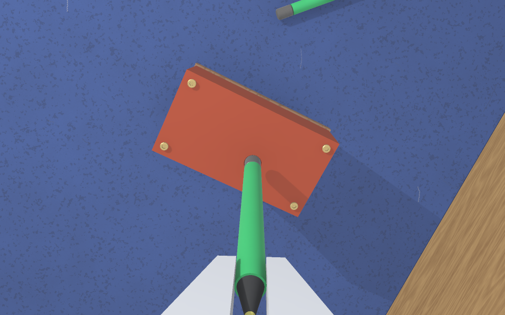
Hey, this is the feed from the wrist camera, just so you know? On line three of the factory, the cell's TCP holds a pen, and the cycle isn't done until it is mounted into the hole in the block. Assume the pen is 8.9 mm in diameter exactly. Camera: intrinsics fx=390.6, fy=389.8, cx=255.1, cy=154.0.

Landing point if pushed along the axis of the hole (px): [252, 159]

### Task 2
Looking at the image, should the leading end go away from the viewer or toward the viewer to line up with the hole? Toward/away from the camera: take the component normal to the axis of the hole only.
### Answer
Away

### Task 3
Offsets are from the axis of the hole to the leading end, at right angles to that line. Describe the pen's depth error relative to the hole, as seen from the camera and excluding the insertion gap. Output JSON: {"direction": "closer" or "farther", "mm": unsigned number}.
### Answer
{"direction": "closer", "mm": 2.8}

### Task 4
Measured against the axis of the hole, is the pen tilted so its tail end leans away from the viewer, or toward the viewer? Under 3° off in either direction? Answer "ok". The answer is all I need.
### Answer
ok
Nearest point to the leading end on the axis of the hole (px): [252, 167]
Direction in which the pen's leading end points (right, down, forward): [0.00, -0.28, 0.96]
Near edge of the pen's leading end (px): [253, 156]
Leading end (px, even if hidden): [252, 162]
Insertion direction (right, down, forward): [0.01, -0.28, 0.96]
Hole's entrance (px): [252, 163]
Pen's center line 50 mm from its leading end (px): [252, 197]
